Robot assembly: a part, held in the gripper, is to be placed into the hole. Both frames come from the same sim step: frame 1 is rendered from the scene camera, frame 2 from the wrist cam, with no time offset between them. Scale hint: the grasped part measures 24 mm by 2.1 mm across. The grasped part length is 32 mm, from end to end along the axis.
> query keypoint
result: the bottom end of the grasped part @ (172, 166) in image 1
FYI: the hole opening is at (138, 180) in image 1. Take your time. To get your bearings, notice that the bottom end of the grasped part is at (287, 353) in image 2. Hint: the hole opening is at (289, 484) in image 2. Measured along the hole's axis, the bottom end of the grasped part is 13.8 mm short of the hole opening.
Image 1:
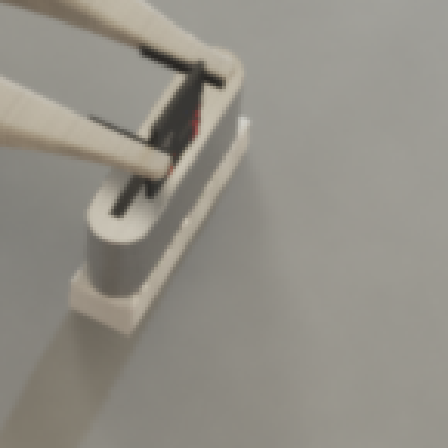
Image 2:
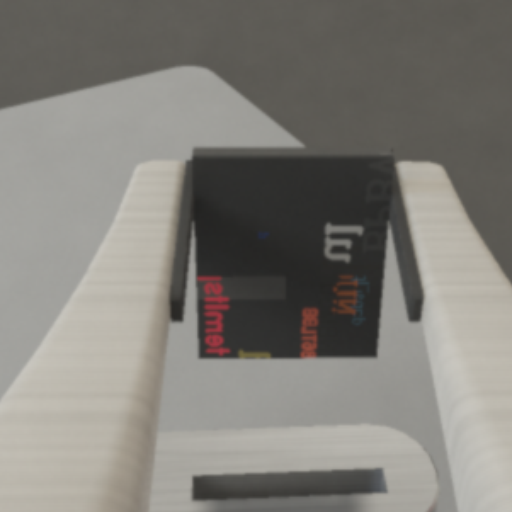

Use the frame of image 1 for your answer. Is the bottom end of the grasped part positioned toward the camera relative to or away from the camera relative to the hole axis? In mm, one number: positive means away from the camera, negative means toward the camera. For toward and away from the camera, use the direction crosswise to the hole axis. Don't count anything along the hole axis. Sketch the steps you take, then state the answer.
Image 1: bottom at (172, 166), hole at (138, 180)
Image 2: bottom at (287, 353), hole at (289, 484)
Let g be the gap along the axis, d the offset away from image 1's camera, and s the offset to the right in image 1
s ≈ 8.4 mm
In image 1 it looks 4.1 mm out along the axis: 0.54 g + 0.84 d - 0.01 s = 4.1
In image 2 it looks 15.8 mm out along the axis: 0.62 g - 0.39 d + 0.68 s = 15.8
Solving: g = 13.8 mm, d = -3.9 mm
So: -3.9
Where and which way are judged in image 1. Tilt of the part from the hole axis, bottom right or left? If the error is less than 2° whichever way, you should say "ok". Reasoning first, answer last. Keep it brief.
Bottom at (172, 166)
30 mm back along its center line: (177, 99)
If it were straight, that would be at (177, 99)
The difference has a component of 0.0 px left
At about 4.11 px/mm, that's 0.0 / 4.11 = 0.0 mm
Its back end leans asin(0.0 / 30) = 0° that way
So: ok
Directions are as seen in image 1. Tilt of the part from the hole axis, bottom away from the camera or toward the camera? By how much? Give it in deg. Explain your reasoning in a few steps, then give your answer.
If it were straight, the part would be seen about 33° from end-on
It's seen about 33° from end-on
Its back end leans 33 - 33 = 0°
So: 0°
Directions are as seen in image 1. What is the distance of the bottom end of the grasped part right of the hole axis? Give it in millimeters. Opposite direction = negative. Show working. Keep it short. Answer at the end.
Bottom at (172, 166), hole at (138, 180)
Gap along the axis ≈ 13.8 mm
Pushed straight in, it lands at (169, 195)
Its miss has a component of 32.6 px right
Scale that way ≈ 3.88 px/mm
Offset = 32.6 / 3.88 = 8.4 mm
So: 8.4
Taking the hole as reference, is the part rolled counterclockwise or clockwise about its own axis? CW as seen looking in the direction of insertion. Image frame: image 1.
Clockwise
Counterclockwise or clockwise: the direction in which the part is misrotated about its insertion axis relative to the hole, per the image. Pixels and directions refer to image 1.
clockwise
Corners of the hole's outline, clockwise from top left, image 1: (155, 141), (168, 147), (121, 220), (107, 213)
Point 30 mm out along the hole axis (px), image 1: (142, 115)
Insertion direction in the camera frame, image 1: [-0.04, 0.59, 0.81]
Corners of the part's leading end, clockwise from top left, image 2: (199, 348), (375, 347), (377, 359), (198, 360)
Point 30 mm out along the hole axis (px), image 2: (294, 307)
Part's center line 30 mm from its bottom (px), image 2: (292, 165)
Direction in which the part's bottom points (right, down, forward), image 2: [-0.02, 0.90, 0.43]
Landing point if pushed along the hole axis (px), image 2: (285, 427)
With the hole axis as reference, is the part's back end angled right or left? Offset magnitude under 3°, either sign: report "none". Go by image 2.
none
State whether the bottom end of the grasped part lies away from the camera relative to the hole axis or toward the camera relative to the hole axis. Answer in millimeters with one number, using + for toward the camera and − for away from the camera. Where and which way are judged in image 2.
-9.2
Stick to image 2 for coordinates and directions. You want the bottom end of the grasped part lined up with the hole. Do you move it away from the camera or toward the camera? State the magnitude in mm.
Toward, 9.2 mm
